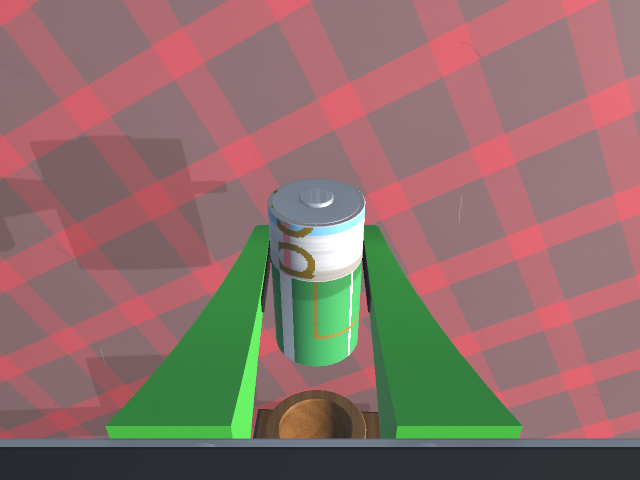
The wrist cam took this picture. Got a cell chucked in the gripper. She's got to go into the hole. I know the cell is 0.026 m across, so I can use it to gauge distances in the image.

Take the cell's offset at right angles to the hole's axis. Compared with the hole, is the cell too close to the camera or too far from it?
Too close
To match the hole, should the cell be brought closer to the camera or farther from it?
Farther
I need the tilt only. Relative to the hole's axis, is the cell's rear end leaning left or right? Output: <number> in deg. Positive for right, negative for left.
1
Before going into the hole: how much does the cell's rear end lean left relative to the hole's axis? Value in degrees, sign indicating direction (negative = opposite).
-1
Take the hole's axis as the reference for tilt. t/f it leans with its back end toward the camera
true
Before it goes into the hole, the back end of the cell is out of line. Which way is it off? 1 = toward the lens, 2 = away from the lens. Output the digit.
1
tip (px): (317, 336)
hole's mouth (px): (315, 427)
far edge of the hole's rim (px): (315, 398)
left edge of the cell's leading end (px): (276, 336)
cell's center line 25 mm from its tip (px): (316, 274)
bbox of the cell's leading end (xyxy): [276, 309, 357, 367]
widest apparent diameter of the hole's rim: 74 px
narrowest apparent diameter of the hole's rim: 61 px
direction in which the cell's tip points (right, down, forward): [0.00, 0.83, 0.56]
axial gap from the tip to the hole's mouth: 4.52 cm
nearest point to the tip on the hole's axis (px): (313, 332)
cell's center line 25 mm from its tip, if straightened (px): (315, 271)
